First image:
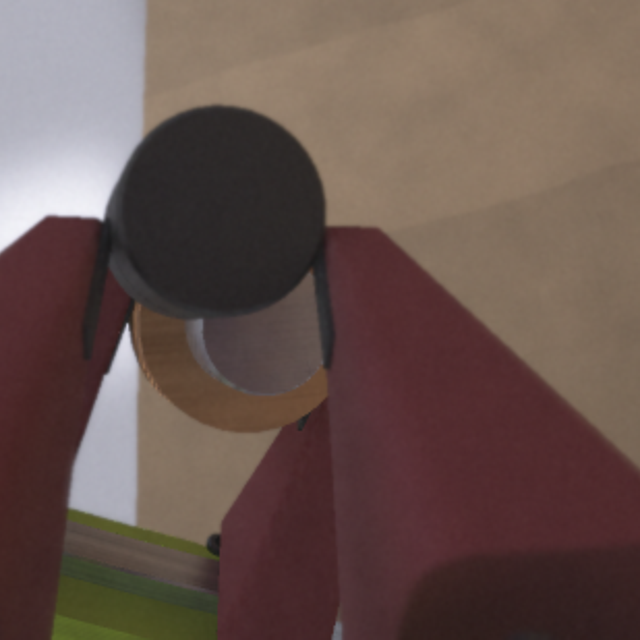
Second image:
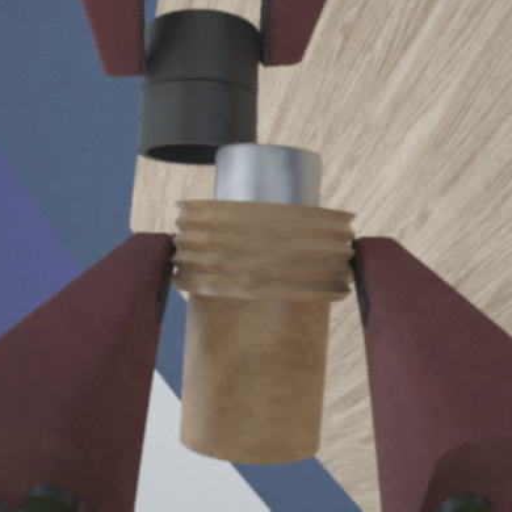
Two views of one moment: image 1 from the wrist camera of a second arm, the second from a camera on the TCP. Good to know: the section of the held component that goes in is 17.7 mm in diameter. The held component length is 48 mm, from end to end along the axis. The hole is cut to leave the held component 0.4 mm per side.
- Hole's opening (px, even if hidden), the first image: (189, 232)
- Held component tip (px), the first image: (268, 326)
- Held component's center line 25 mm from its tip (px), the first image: (225, 318)
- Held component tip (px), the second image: (269, 153)
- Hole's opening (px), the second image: (196, 154)
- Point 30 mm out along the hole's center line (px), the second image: (191, 323)
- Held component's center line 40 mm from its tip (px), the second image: (252, 394)
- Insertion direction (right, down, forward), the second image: [0.02, -0.99, 0.16]
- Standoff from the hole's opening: 1.1 mm
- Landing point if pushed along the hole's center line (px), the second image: (270, 146)
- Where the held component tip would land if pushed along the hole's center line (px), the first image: (270, 326)
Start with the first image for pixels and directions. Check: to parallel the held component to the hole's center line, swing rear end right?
Yes
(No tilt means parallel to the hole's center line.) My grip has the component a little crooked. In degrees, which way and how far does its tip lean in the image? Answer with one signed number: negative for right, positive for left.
-2°
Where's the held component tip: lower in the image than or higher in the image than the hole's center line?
Lower
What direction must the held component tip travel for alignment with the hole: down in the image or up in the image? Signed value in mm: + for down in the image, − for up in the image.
-11.6
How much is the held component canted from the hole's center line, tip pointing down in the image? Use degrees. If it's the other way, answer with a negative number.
3
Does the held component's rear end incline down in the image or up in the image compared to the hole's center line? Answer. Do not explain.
Up
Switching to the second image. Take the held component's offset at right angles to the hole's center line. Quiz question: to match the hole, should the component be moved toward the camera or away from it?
Away from it
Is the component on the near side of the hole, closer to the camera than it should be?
Yes
